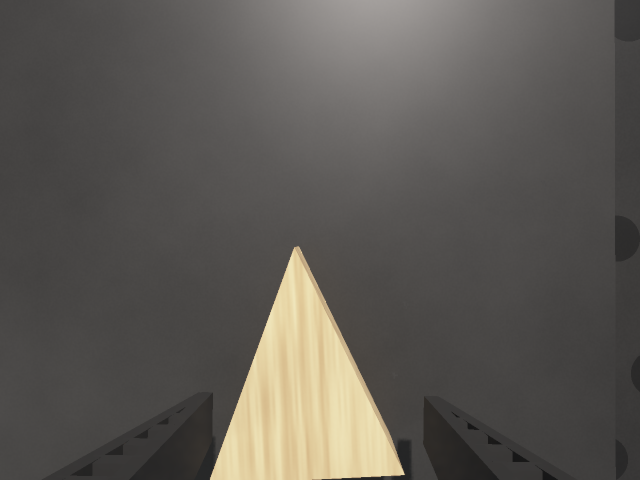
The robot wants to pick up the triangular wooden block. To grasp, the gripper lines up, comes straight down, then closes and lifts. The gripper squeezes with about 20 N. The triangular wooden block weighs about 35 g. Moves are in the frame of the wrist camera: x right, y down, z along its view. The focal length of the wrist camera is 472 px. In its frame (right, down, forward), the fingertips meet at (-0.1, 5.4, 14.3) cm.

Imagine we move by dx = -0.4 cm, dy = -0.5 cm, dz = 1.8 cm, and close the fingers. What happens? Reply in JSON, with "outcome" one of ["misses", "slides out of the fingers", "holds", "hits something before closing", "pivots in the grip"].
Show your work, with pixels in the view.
Open fingertips: (213, 382) and (400, 385)
Their height above the table: 0.8 cm
Way in: clear.
The fingers overlap it by 2.1 cm from their tips.
Width at the pads: 4.6 cm
Once gripped, the pads press on it about 25° from head-on.
Weight: about 35 g
Center of mass: (304, 387), 0.1 cm horizontally from the middle of where it's gripped
The pads can hold that.
Answer: {"outcome": "holds"}
